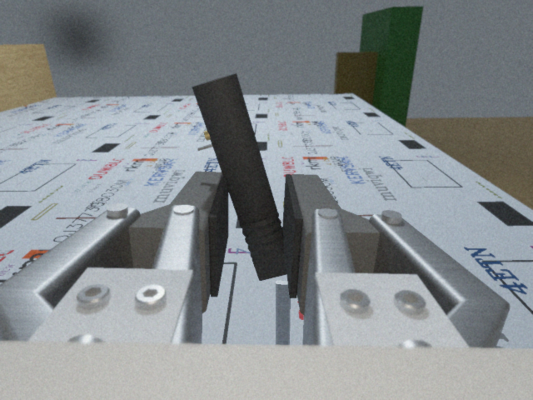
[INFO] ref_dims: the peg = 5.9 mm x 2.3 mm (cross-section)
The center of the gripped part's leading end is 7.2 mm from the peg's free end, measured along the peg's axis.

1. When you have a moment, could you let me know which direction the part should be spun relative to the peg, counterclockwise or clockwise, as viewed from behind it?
Clockwise
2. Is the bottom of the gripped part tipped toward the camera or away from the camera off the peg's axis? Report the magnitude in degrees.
toward, 1 deg
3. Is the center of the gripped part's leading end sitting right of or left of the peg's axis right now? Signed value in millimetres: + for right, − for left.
-3
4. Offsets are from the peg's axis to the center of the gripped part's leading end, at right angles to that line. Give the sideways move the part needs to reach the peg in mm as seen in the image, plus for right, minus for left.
+3 mm
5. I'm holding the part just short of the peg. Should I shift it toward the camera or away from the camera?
I should shift it away from the camera.
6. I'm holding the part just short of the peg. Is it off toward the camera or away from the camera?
It's off toward the camera.
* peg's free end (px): [283, 282]
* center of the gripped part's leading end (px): [275, 270]
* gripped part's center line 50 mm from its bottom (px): [233, 140]
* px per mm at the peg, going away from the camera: 1.6
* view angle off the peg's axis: 52 deg
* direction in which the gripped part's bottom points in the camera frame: [0.27, 0.88, 0.38]
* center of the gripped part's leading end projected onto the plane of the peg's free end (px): [275, 286]
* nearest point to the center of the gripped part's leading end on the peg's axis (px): [283, 266]
